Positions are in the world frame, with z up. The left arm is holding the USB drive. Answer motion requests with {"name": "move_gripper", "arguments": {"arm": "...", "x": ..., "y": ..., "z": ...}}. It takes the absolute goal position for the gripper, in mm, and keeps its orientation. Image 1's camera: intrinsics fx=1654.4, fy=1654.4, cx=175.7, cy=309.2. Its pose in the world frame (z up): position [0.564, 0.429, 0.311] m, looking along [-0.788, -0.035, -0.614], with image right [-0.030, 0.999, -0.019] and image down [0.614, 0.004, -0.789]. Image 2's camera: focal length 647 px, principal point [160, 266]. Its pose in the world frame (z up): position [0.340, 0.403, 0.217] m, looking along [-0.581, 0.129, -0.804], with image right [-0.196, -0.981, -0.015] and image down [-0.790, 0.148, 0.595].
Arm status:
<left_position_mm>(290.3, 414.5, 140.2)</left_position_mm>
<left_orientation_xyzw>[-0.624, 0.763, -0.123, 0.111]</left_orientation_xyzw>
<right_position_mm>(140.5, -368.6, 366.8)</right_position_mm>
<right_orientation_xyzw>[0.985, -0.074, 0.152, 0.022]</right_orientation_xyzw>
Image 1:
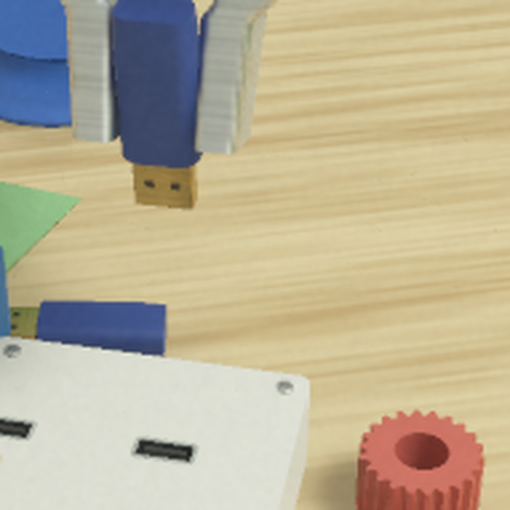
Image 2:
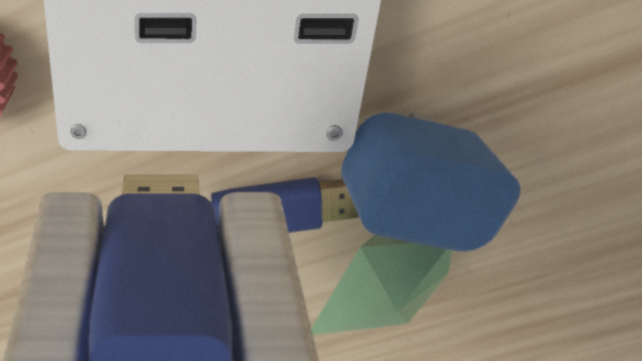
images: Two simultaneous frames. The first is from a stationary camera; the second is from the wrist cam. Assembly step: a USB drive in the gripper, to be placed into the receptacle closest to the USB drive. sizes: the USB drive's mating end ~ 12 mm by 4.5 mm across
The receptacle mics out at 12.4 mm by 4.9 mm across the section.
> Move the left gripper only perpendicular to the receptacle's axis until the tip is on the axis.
{"name": "move_gripper", "arguments": {"arm": "left", "x": 297.4, "y": 413.0, "z": 140.2}}
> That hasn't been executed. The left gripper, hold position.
{"name": "move_gripper", "arguments": {"arm": "left", "x": 290.3, "y": 414.5, "z": 140.2}}
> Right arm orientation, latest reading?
[0.985, -0.074, 0.152, 0.022]
